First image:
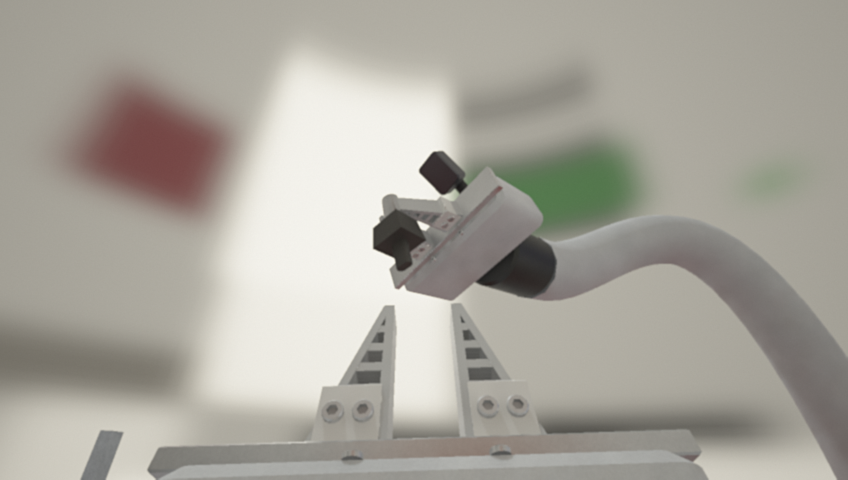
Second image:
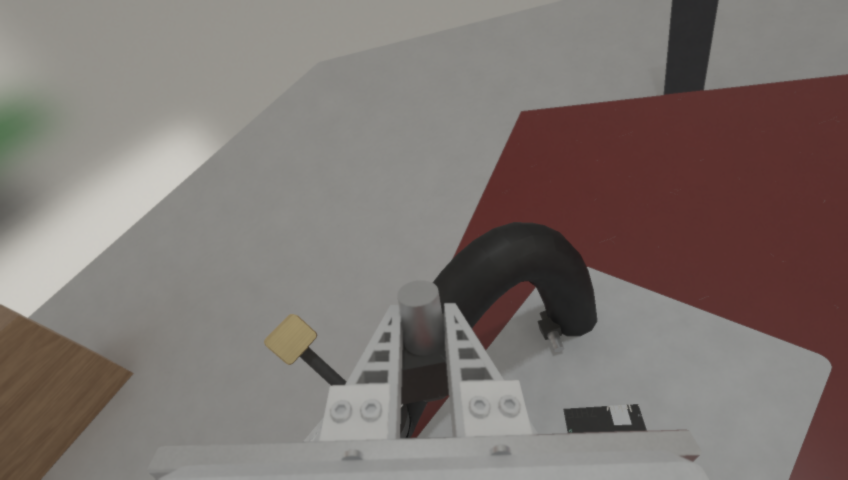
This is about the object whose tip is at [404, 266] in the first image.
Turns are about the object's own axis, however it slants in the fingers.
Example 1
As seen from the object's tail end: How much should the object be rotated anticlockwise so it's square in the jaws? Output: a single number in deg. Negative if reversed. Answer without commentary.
-7
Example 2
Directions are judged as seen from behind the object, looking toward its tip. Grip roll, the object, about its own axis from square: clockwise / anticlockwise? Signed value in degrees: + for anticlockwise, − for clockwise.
+7
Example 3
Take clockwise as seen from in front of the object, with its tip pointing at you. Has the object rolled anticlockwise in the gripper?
no
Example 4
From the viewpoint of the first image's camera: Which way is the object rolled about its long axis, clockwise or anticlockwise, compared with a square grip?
clockwise
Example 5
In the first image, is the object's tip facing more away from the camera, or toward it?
toward
